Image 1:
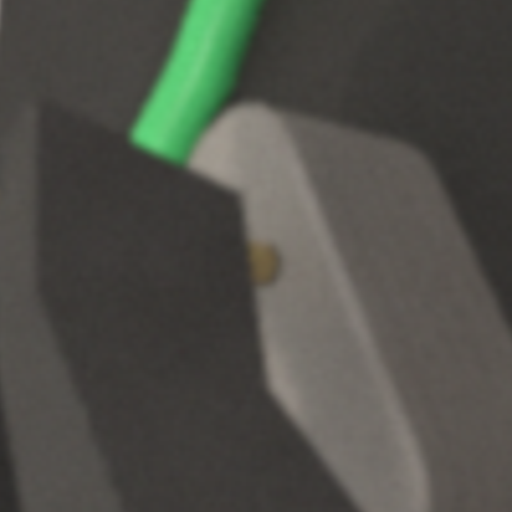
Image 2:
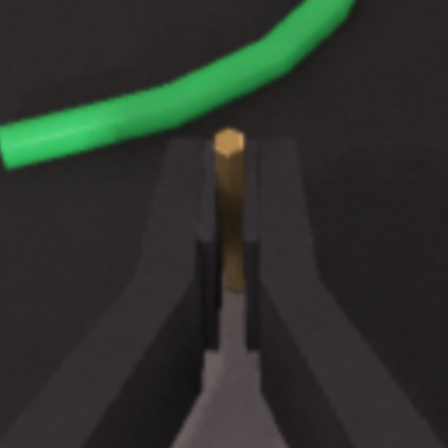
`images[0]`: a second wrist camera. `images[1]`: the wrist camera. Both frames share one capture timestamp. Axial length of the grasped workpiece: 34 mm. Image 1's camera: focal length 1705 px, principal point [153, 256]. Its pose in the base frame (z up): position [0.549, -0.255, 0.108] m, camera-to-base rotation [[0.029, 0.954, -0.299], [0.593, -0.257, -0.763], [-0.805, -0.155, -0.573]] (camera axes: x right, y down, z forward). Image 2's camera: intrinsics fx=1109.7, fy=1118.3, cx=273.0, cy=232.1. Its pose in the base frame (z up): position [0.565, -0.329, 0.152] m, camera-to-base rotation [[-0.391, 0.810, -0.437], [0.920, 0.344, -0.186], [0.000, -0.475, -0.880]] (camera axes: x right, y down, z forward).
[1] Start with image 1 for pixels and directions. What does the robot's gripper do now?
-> It's lined up and straight, so guide it straight in.
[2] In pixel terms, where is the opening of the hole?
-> [267, 265]
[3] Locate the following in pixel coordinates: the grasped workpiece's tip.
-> [265, 264]
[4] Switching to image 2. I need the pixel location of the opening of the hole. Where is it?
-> [237, 281]
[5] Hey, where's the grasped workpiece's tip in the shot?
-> [237, 280]
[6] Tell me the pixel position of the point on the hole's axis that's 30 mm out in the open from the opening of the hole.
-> [230, 162]
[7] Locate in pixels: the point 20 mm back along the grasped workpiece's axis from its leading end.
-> [233, 206]
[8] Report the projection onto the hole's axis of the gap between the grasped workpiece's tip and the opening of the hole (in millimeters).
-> 0.1 mm
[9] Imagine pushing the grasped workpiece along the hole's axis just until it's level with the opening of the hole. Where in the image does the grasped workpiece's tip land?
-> [237, 281]
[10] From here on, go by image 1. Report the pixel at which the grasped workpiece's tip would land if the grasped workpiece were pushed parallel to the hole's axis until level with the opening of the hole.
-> [267, 265]
